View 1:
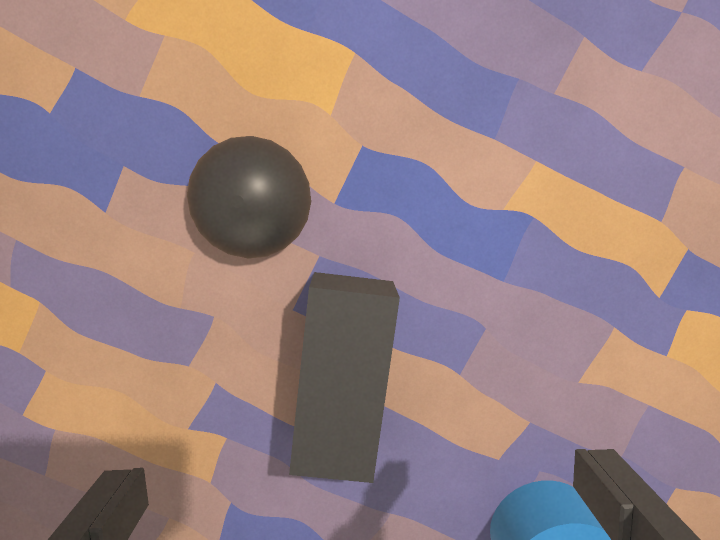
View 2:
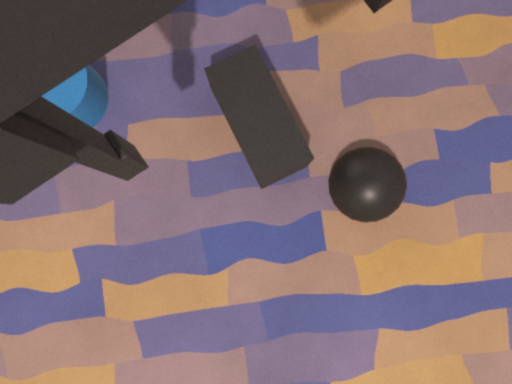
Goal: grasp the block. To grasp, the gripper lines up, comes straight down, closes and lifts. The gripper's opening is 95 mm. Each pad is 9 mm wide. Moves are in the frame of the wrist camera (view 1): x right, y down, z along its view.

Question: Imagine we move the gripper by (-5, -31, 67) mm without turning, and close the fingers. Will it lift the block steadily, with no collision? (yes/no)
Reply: yes

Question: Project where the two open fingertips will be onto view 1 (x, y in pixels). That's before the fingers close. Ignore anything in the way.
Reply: (215, 315) and (478, 305)

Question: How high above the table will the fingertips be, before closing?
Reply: 9 mm

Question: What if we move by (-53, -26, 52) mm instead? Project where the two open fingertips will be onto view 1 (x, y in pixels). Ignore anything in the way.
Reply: (55, 336) and (344, 325)

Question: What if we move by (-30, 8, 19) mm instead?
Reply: (66, 482) and (429, 466)
